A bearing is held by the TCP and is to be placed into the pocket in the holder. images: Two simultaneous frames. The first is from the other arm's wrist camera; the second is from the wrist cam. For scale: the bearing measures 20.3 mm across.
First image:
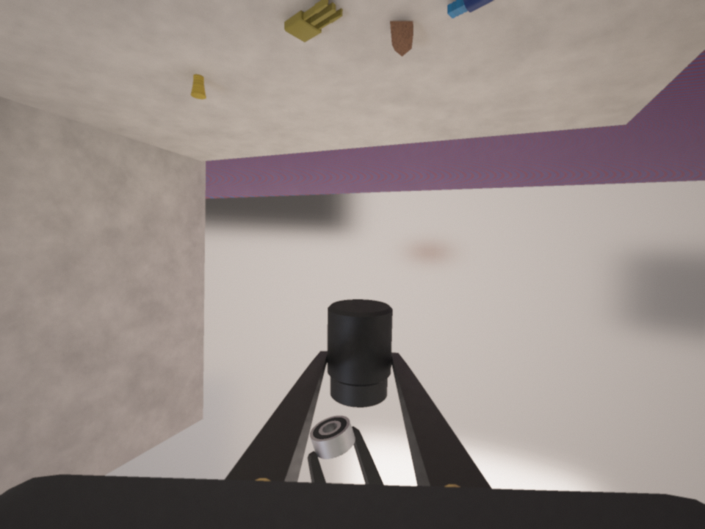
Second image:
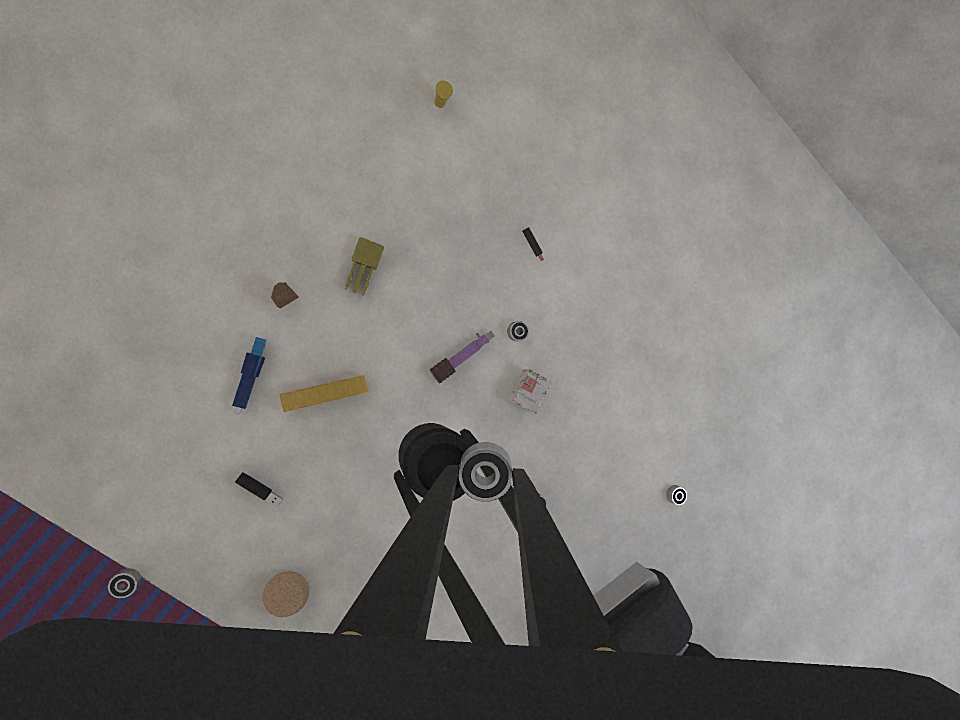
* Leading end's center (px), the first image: [329, 427]
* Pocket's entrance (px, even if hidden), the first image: [358, 393]
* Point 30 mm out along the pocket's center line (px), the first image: [357, 450]
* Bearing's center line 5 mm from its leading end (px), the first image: [332, 437]
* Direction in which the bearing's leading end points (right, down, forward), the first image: [-0.28, -0.95, -0.09]
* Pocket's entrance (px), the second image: [442, 468]
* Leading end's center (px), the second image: [485, 467]
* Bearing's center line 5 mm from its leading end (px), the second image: [485, 471]
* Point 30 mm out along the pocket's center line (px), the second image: [455, 482]
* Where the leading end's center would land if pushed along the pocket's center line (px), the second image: [477, 461]
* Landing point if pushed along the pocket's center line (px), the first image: [330, 397]
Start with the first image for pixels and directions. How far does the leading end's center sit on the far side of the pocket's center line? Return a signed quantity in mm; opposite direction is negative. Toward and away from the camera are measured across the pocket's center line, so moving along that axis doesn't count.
-4.8
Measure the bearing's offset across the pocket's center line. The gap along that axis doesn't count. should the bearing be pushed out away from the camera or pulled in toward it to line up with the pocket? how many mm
pushed out away from the camera, 4.8 mm
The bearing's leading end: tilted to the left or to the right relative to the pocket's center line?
Left
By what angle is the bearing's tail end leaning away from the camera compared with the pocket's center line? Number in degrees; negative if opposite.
-1
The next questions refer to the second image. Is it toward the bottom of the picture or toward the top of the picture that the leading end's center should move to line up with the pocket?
Down
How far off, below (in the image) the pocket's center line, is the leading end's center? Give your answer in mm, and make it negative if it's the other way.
-2.4
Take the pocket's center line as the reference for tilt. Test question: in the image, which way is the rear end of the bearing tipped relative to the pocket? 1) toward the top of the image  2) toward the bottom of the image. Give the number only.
2
